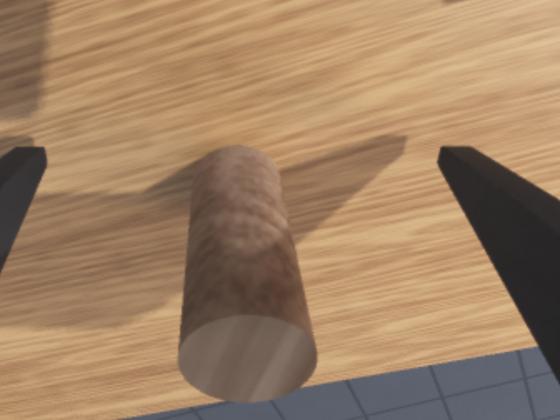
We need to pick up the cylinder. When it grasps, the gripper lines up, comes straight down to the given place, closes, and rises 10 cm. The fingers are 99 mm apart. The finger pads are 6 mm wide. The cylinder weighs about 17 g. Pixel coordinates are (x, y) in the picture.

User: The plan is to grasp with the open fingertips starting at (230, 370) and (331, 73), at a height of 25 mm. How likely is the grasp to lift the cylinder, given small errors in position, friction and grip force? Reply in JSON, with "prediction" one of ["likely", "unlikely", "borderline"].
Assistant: {"prediction": "likely"}
